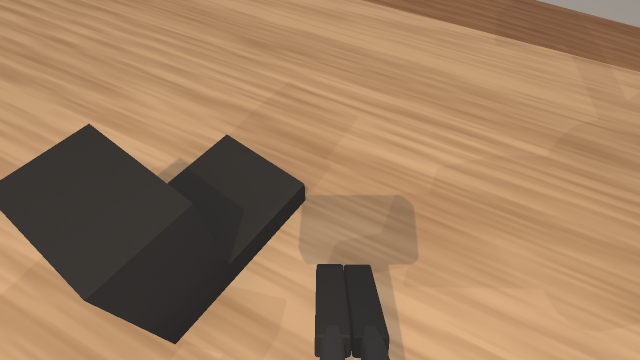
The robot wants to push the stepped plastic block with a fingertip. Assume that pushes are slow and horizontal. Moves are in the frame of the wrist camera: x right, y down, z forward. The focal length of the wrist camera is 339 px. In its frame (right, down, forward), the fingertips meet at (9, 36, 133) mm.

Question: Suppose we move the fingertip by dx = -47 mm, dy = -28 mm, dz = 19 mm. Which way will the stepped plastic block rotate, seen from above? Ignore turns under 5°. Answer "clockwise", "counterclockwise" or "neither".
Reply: counterclockwise
